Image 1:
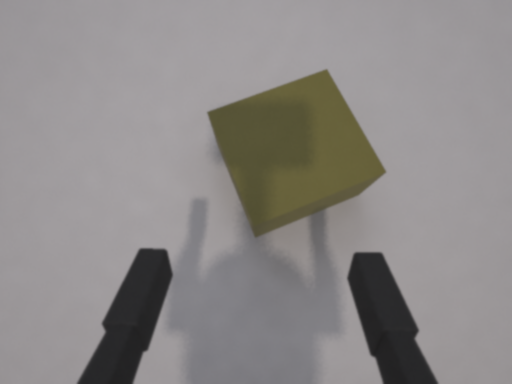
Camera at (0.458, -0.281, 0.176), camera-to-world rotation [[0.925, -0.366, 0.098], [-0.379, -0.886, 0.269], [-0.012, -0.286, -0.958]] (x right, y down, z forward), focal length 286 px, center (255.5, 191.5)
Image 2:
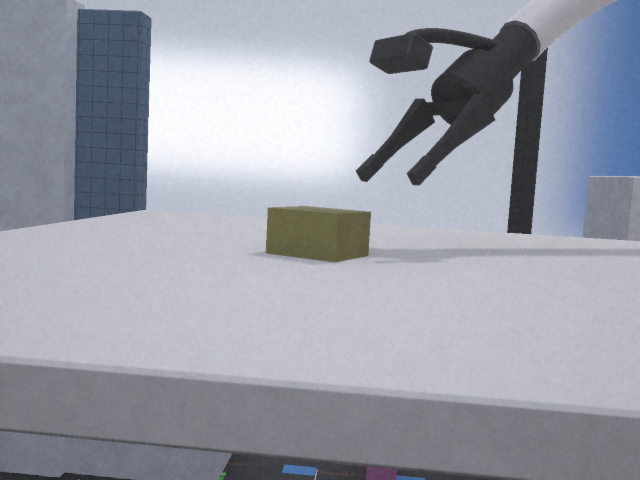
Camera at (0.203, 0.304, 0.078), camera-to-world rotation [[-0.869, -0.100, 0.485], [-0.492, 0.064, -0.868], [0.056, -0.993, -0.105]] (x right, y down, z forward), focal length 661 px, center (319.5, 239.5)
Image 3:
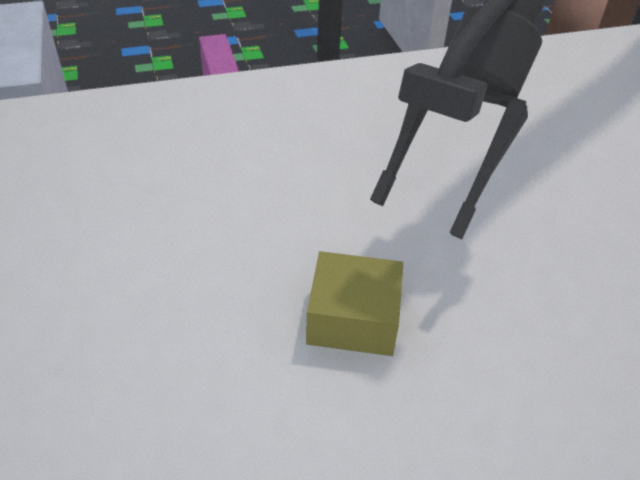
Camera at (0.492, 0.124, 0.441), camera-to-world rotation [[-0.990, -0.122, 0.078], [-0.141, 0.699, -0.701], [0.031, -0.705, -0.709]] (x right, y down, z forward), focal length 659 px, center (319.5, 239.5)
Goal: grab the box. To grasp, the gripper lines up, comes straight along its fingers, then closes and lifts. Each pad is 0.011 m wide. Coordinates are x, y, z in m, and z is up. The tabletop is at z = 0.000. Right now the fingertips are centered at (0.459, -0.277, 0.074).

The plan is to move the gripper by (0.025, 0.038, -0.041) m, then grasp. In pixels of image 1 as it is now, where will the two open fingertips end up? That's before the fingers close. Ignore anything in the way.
(217, 180) and (335, 181)

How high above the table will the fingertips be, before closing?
0.033 m

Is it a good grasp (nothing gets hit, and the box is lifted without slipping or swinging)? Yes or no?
No
